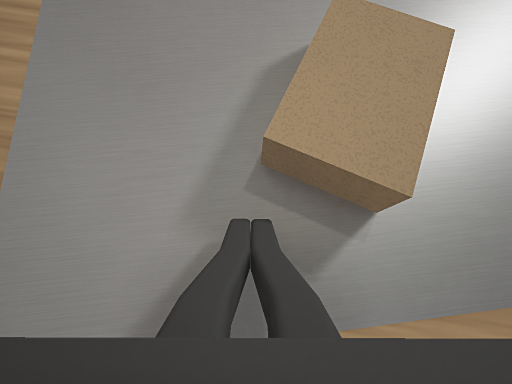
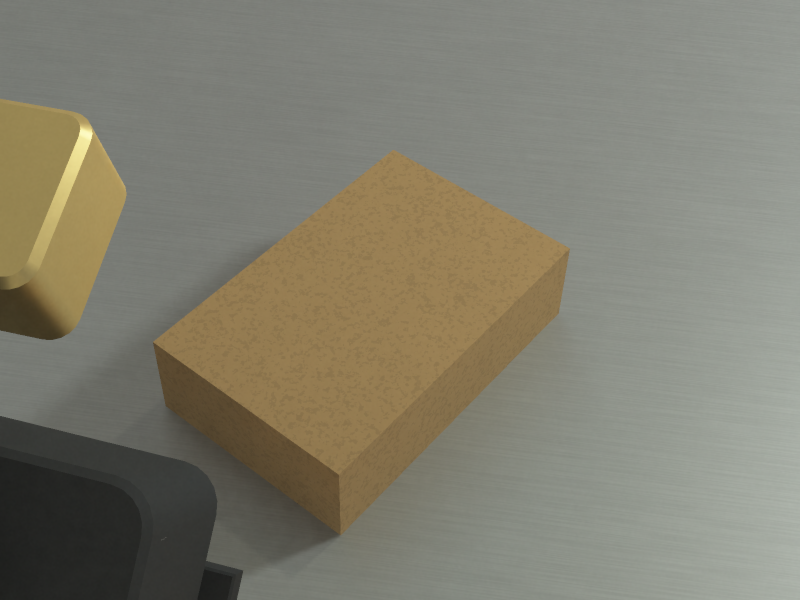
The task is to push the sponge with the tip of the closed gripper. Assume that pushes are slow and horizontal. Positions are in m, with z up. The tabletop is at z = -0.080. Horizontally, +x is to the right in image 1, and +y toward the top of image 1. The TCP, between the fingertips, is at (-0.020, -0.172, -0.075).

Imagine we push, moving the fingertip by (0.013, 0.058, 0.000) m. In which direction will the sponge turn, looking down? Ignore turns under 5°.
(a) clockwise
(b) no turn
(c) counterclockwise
a

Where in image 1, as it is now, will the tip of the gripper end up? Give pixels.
(275, 123)

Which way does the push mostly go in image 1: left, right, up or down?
up

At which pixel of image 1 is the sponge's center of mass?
(356, 97)
